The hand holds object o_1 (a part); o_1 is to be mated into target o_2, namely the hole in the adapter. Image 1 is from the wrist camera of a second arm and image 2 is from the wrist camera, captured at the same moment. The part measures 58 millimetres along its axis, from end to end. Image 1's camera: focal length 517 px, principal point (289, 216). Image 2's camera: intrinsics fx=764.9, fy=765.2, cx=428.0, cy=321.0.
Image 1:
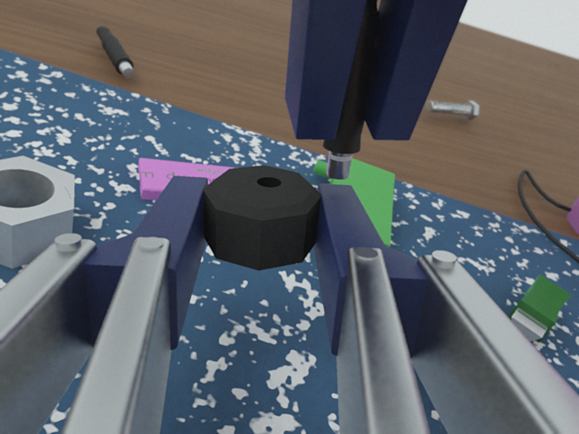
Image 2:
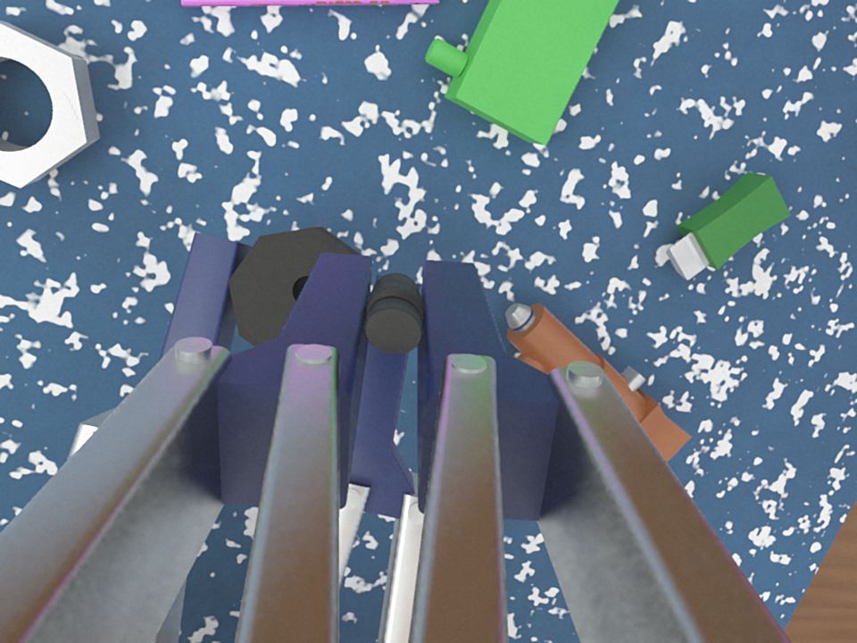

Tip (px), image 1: (337, 175)
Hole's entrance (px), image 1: (269, 182)
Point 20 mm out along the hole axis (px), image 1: (273, 106)
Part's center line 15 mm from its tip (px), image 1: (344, 121)
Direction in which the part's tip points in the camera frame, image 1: [-0.07, 0.88, 0.47]
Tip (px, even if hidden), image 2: (395, 294)
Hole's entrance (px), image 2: (307, 291)
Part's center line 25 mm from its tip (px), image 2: (395, 306)
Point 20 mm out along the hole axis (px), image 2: (293, 300)
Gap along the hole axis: 1.4 mm
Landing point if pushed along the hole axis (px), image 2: (396, 293)
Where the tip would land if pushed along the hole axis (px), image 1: (337, 179)
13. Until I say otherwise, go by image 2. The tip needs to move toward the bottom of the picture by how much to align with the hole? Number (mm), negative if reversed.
-0.5
